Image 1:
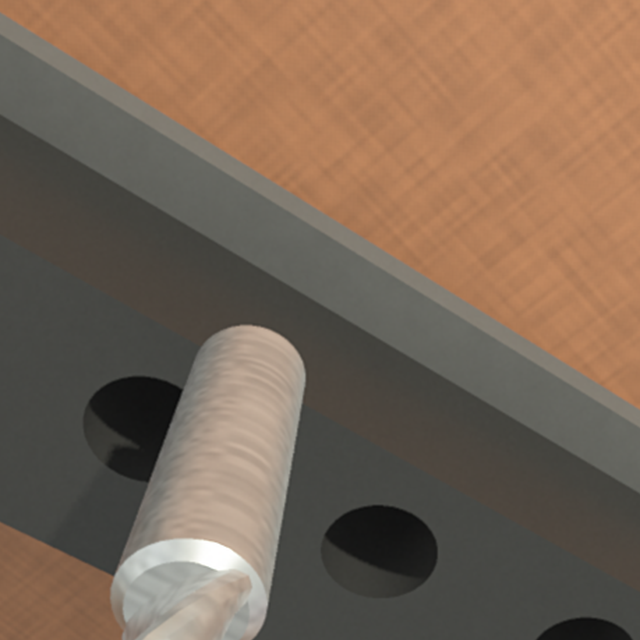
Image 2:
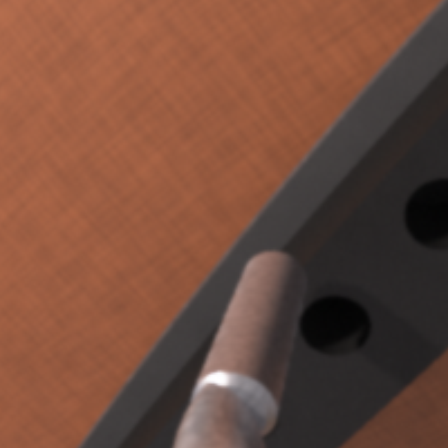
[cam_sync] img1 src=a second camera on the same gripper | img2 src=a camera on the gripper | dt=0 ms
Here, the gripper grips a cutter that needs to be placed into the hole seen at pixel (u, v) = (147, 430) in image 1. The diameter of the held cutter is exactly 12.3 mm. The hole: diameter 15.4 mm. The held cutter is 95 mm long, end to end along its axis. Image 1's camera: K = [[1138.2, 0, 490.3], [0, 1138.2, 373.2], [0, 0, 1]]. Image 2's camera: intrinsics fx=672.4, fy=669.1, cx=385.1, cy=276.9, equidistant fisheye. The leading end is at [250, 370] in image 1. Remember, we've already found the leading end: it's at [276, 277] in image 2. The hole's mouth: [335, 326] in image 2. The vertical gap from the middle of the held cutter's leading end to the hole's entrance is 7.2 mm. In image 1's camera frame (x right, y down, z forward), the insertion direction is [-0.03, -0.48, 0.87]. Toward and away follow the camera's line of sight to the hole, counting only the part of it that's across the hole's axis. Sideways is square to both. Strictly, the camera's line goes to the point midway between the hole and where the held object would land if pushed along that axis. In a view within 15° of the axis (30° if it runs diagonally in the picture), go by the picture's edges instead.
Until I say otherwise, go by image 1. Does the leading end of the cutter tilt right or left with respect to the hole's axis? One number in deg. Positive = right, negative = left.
-1

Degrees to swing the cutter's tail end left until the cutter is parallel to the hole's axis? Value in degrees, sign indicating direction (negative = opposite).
1

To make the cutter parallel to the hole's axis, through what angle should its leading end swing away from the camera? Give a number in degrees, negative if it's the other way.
-3

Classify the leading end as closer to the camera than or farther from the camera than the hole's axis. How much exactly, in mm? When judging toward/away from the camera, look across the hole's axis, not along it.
closer, 17.2 mm

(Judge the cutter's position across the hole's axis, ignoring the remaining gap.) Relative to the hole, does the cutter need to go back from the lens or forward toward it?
Back from the lens, 17.2 mm.

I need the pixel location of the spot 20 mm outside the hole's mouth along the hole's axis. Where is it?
[104, 528]

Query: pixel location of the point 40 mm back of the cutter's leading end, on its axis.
[192, 591]

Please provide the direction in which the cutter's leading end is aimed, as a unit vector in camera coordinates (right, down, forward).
[-0.07, -0.45, 0.89]

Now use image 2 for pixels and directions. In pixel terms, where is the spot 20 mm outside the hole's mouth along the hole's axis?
[331, 383]

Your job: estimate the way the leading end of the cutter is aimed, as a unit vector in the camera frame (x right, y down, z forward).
[0.00, -0.45, 0.89]

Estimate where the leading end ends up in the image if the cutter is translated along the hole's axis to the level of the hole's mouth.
[280, 260]

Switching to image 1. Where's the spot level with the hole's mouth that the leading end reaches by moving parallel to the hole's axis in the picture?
[260, 341]

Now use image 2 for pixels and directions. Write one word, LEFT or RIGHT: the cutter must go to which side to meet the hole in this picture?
RIGHT

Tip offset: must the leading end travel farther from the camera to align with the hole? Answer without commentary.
yes

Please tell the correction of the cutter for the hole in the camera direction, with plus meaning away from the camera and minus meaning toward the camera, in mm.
+13.9 mm
